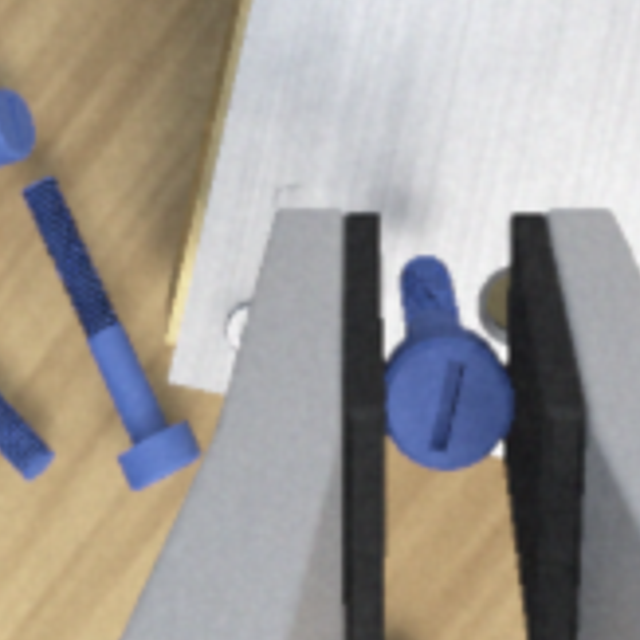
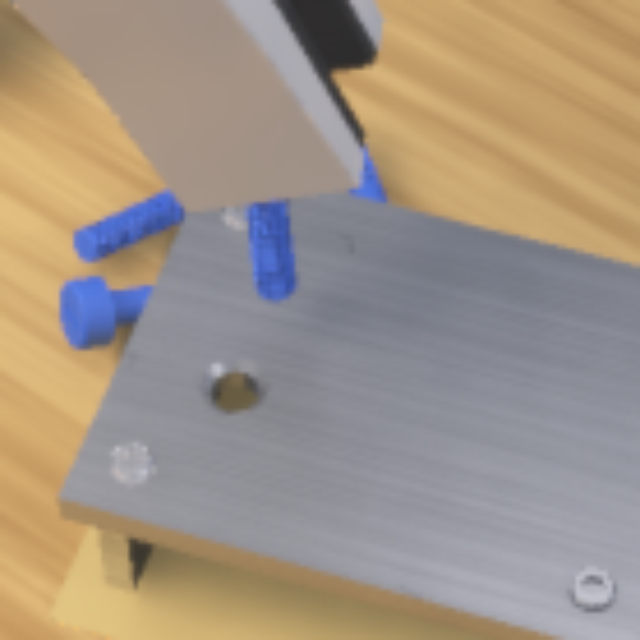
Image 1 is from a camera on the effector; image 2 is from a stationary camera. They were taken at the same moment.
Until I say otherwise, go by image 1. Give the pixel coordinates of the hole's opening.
x=518, y=306

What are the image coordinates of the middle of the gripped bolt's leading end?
x=425, y=279

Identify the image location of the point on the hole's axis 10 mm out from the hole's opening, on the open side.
x=530, y=336

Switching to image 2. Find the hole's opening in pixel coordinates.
x=234, y=386

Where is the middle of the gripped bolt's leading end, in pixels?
x=276, y=285

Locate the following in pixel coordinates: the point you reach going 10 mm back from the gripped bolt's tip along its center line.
x=268, y=221

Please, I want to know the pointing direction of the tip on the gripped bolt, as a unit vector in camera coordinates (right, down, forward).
[0.15, 0.62, 0.77]

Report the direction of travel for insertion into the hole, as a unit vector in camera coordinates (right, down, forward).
[0.12, 0.62, 0.77]

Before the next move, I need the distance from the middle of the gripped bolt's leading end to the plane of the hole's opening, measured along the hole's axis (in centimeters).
0.6 cm

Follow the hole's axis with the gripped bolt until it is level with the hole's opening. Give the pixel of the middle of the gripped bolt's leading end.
x=279, y=326

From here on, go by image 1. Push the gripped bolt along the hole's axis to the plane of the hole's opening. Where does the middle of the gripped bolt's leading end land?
x=421, y=263

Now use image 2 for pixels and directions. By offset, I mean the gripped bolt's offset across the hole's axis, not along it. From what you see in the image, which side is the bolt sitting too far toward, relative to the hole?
The right

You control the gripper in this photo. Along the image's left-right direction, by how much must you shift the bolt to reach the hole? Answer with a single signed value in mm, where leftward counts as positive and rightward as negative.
+5 mm

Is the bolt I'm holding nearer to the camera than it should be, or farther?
It's farther than it should be.

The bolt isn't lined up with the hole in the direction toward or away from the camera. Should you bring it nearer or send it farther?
Nearer

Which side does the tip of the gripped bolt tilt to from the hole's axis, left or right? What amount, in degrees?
Right, 2 degrees
